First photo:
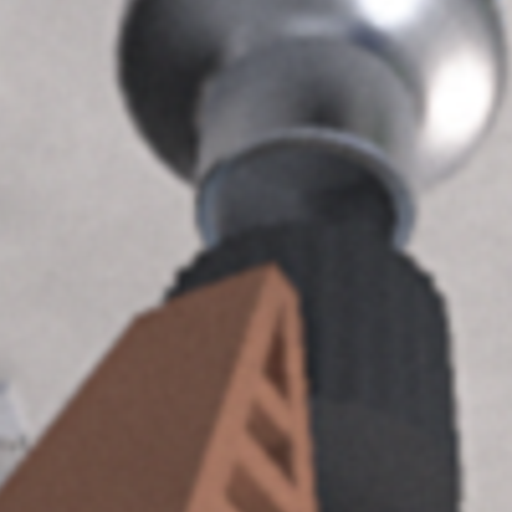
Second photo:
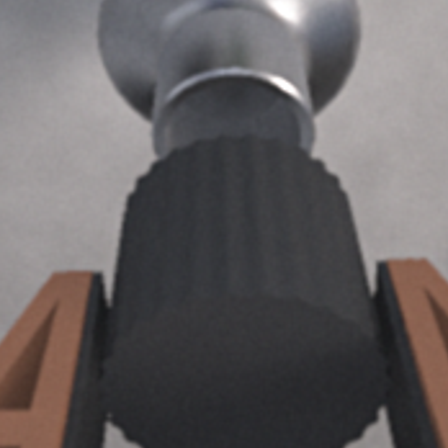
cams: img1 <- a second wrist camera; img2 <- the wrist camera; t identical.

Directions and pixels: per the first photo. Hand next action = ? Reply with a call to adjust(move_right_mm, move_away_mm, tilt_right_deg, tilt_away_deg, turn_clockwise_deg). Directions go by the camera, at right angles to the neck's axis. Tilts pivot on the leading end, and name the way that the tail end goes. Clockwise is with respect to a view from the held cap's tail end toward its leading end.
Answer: adjust(-0.3, 0.1, 0, 0, 0)
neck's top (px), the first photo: (305, 220)
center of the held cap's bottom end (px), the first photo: (304, 327)
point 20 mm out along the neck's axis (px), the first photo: (301, 336)
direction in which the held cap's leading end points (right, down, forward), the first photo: [0.02, -0.67, 0.75]
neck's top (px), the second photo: (233, 139)
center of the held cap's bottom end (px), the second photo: (237, 223)
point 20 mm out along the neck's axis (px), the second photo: (237, 232)
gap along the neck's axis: 19 mm
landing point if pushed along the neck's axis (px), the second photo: (233, 137)
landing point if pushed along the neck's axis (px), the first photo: (308, 219)
